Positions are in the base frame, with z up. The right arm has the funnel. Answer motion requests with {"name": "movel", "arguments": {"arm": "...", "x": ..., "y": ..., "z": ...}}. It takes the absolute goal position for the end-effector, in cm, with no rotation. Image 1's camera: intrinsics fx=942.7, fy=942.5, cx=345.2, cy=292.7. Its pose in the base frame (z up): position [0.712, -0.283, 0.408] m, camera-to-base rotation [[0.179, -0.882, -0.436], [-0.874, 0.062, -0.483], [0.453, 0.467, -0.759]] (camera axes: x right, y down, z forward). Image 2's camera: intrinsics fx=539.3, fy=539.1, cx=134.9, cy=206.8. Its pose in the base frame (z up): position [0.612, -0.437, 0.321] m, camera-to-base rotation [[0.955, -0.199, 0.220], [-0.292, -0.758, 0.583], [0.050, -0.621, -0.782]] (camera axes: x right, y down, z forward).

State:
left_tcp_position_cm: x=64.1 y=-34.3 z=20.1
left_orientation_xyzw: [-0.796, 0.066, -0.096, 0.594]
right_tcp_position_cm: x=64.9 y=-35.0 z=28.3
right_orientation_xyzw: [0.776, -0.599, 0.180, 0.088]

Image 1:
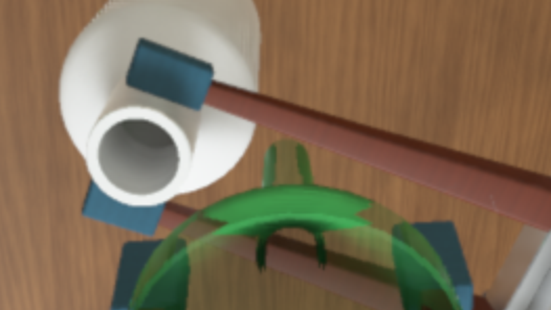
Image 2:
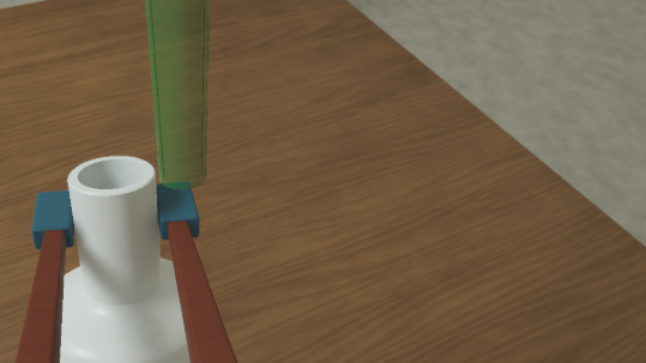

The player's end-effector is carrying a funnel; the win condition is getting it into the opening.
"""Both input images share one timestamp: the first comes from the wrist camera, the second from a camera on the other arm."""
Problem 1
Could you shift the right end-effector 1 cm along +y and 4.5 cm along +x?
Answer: {"name": "movel", "arguments": {"arm": "right", "x": 69.4, "y": -34.0, "z": 28.3}}
